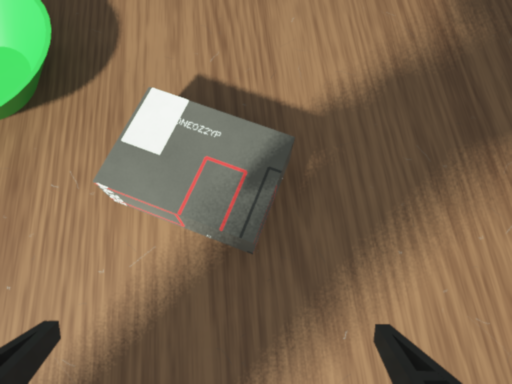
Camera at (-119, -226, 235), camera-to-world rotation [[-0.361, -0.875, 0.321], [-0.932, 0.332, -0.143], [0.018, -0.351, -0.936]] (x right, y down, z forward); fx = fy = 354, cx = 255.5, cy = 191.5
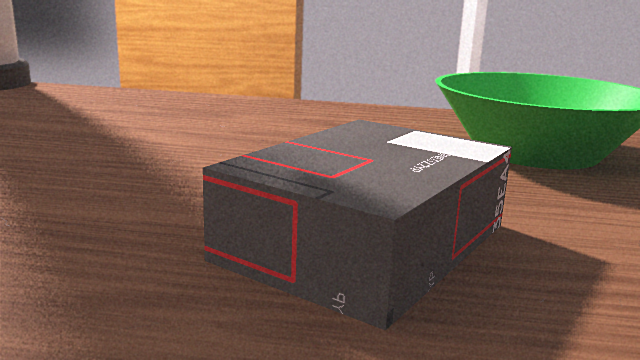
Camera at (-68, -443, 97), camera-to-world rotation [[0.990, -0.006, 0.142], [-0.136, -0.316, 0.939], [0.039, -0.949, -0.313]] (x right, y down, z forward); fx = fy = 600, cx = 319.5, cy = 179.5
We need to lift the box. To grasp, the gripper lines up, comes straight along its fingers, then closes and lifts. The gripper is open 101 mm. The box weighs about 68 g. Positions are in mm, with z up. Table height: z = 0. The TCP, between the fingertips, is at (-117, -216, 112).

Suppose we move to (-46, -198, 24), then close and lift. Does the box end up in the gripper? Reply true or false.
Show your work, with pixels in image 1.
Open fingertips: (80, 223) and (245, 225)
Their height above the table: 24 mm
Way in: a finger hits the box at (250, 239).
Answer: false
